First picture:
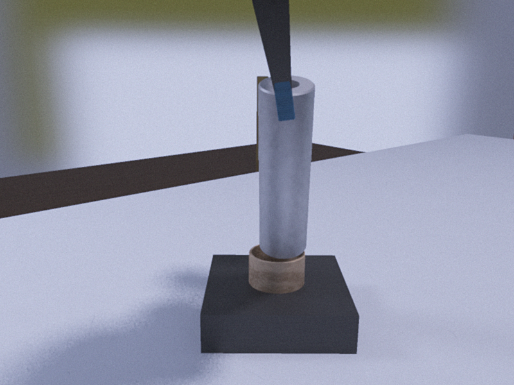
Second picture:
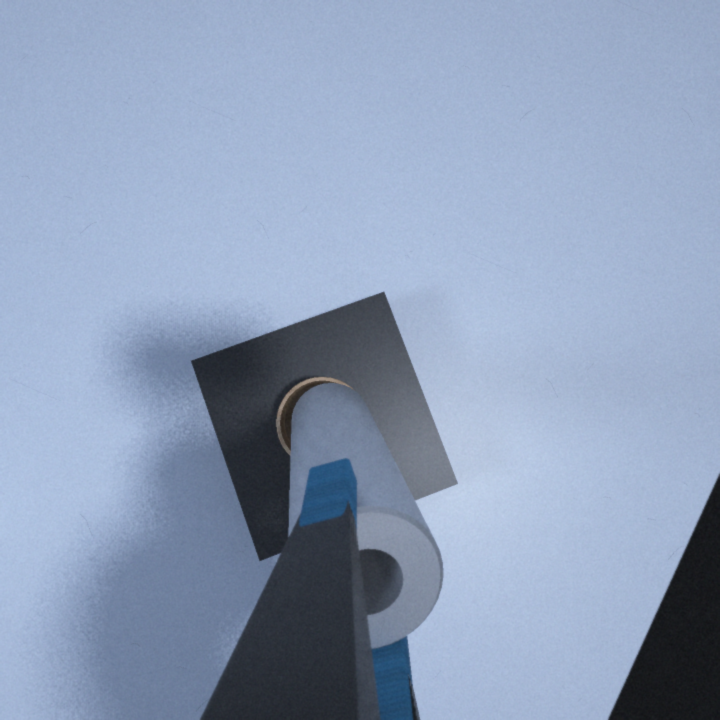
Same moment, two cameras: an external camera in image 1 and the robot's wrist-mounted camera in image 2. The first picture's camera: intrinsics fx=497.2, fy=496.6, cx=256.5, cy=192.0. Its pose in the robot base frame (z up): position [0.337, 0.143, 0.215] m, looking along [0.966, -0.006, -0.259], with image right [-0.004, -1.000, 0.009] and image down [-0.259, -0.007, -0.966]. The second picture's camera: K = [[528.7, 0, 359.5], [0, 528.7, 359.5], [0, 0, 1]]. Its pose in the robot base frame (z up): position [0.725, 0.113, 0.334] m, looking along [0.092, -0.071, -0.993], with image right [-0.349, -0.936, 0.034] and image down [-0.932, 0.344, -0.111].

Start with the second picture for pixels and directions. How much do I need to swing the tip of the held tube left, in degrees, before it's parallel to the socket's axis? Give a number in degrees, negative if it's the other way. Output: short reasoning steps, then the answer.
Tip at (330, 421)
50 mm back along its center line: (338, 456)
If it were straight, that would be at (328, 421)
The difference has a component of 10.5 px right
At about 2.45 px/mm, that's 10.5 / 2.45 = 4.3 mm
Its rear end leans asin(4.3 / 50) = 5° that way, so its tip points left
Final answer: -5

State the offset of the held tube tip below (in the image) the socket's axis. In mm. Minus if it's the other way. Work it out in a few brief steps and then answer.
Tip at (330, 421), socket at (322, 422)
Gap along the axis ≈ 7.7 mm
Pushed straight in, it lands at (331, 420)
Its miss has a component of 1.4 px up in the image
Scale that way ≈ 1.95 px/mm
Offset = 1.4 / 1.95 = 0.7 mm
Final answer: -0.7

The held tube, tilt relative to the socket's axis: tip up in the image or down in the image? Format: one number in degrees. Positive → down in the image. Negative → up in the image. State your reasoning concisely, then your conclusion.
Tip at (330, 421)
50 mm back along its center line: (338, 456)
If it were straight, that would be at (328, 421)
The difference has a component of 34.8 px down in the image
At about 2.47 px/mm, that's 34.8 / 2.47 = 14.1 mm
Its rear end leans asin(14.1 / 50) = 16° that way, so its tip points up in the image
Final answer: -16

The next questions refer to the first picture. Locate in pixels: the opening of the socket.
(277, 251)

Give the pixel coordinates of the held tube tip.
(282, 243)

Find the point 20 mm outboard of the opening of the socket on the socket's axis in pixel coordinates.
(277, 229)

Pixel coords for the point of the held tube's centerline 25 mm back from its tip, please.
(283, 219)

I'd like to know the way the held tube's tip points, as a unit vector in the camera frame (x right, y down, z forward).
[0.01, 0.85, 0.53]

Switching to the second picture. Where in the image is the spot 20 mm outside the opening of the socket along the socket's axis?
(320, 422)

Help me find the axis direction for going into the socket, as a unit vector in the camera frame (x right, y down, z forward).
[-0.03, 0.11, 0.99]

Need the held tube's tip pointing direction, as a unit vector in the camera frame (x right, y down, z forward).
[-0.12, -0.17, 0.98]

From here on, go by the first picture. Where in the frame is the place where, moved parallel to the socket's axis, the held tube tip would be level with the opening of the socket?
(282, 252)
